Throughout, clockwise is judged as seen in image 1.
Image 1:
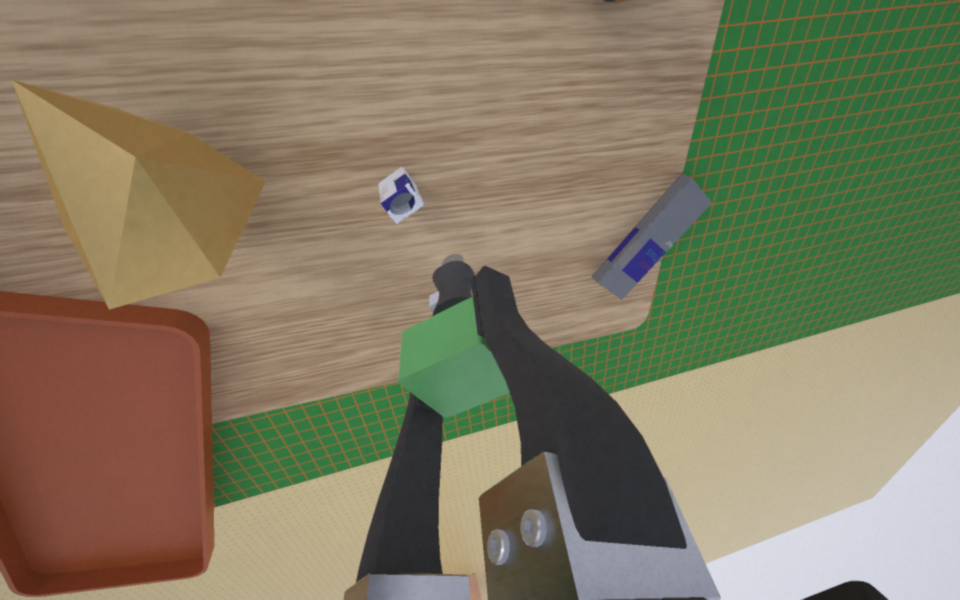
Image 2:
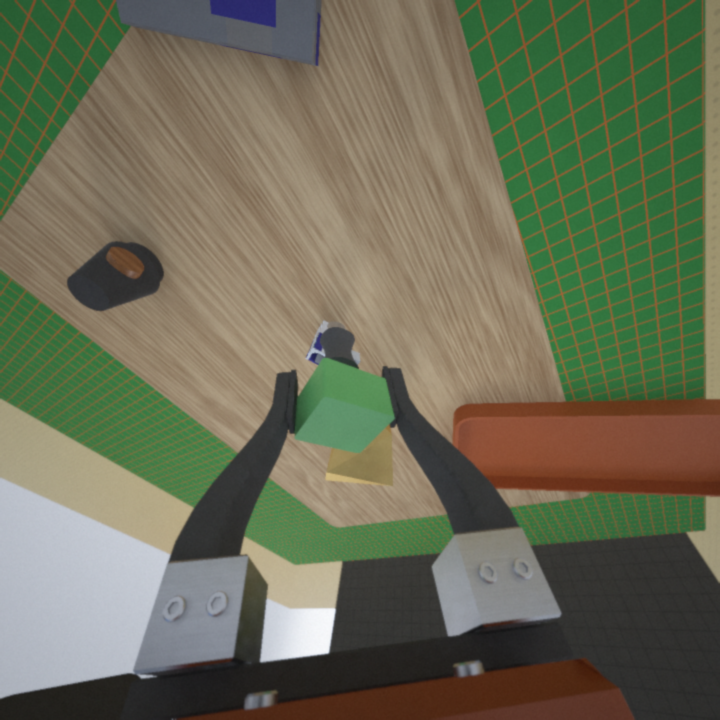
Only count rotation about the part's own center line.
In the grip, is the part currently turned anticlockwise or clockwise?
Clockwise
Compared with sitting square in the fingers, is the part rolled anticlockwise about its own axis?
No
